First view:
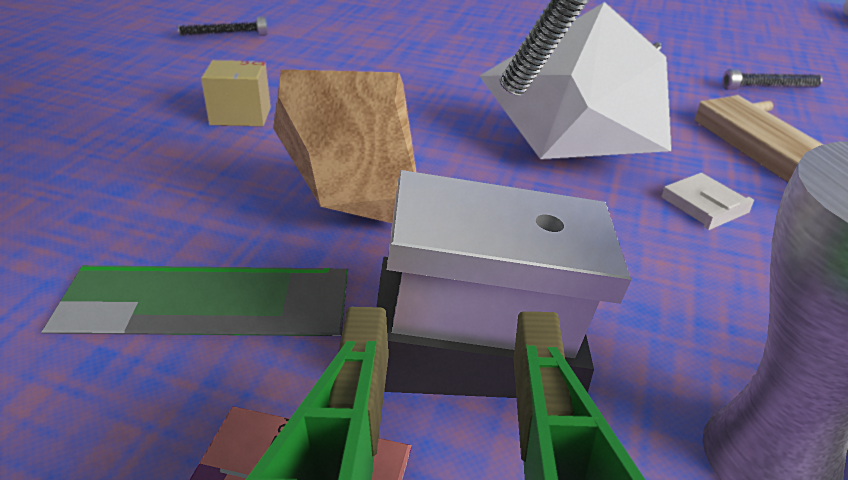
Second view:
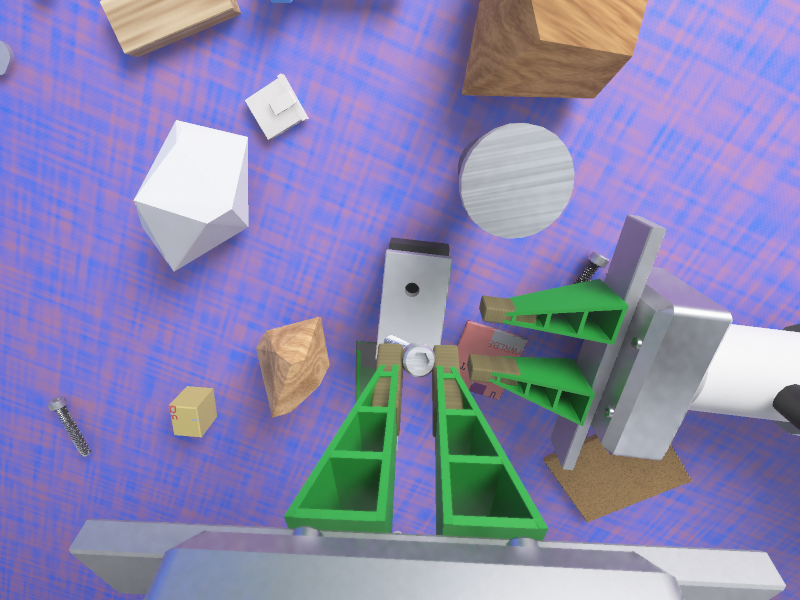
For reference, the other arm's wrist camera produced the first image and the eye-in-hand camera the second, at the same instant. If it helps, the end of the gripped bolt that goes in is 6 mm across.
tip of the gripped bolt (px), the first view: (511, 85)
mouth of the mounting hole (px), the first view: (549, 223)
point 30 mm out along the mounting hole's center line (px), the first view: (592, 97)
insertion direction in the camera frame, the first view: [-0.16, 0.79, 0.59]
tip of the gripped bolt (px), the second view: (390, 342)
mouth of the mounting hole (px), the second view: (412, 289)
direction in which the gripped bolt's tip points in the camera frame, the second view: [-0.21, -0.02, 0.98]
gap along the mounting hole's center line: 27.3 mm
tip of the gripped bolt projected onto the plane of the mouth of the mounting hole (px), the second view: (395, 321)
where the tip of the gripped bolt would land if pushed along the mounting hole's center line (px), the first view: (482, 198)
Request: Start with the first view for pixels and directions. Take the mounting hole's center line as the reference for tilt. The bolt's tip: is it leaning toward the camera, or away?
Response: away
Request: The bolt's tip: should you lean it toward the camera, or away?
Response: toward
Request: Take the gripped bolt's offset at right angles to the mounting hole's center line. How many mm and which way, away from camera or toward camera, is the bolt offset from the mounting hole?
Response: 2.1 mm away from the camera.
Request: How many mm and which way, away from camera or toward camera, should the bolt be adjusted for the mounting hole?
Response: 2.1 mm toward the camera.
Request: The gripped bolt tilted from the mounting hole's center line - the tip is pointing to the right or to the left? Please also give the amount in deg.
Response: 18 degrees left
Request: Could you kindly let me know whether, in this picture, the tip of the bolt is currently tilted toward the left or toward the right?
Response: The tip is tilted toward the left.
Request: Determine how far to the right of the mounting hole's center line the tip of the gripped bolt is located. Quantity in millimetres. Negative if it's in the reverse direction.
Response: -15.7
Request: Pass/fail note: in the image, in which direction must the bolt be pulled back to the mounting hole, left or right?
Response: Right
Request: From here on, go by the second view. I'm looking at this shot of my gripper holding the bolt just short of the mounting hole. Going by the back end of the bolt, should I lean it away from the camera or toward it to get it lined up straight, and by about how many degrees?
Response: Away from the camera, 16°
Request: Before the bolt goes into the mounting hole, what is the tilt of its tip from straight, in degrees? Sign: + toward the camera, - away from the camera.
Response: -16°
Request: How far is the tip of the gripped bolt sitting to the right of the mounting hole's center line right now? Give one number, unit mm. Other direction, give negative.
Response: -5.1
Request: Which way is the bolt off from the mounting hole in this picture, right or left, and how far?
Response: Left, 5.1 mm
